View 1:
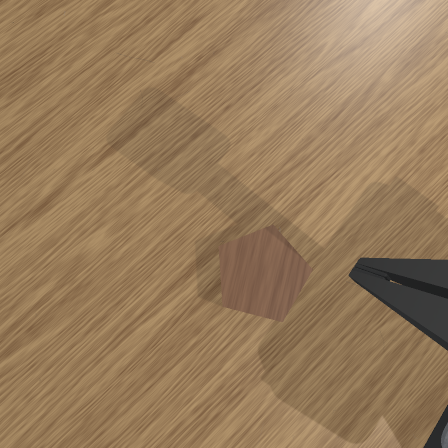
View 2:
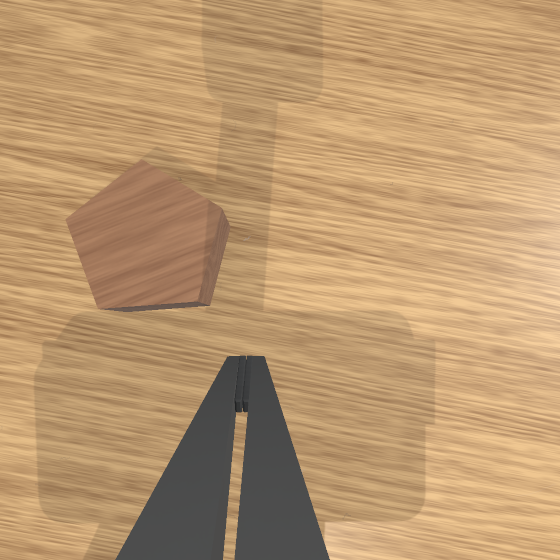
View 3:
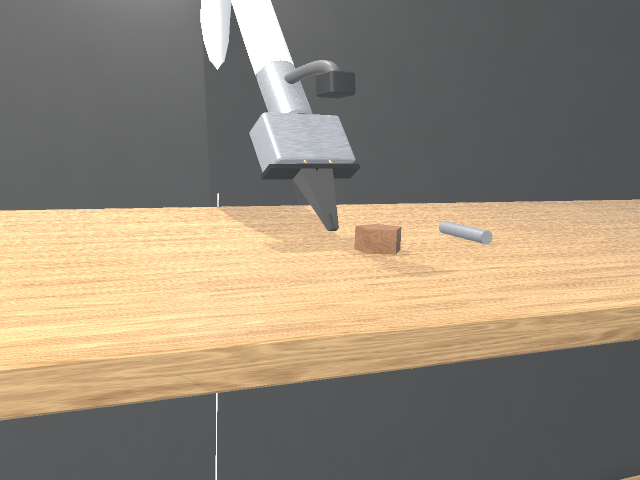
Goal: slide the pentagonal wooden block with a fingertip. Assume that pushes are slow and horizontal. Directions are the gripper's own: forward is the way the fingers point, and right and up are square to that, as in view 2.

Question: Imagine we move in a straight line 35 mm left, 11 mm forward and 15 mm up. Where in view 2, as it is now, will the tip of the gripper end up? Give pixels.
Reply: (141, 303)

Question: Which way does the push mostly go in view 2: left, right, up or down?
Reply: left

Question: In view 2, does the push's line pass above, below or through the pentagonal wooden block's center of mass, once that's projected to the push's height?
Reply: Below it

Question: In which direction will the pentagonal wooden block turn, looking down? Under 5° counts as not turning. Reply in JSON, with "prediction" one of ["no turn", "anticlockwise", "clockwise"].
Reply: {"prediction": "clockwise"}
